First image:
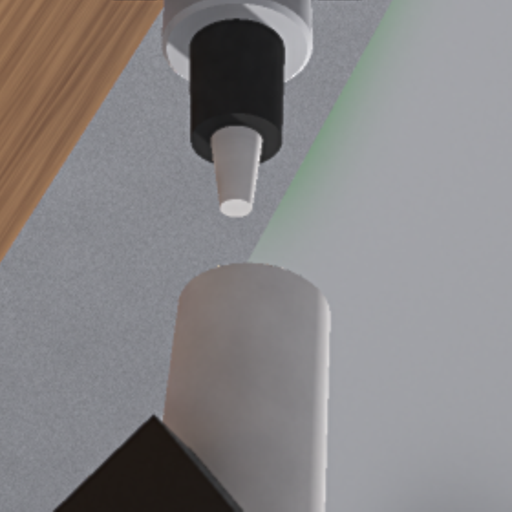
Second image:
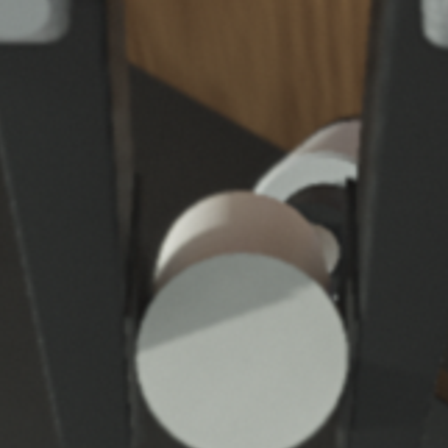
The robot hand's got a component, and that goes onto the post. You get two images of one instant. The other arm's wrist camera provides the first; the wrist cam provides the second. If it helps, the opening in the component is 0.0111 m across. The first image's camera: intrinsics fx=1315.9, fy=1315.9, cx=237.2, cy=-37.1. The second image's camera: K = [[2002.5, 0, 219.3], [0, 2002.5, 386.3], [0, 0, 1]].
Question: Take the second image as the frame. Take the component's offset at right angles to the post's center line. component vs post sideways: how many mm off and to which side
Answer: 4.1 mm, left
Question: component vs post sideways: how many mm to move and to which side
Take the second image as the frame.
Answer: 4.1 mm, right
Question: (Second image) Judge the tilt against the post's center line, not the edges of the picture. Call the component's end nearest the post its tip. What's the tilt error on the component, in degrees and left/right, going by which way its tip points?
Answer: 8° left
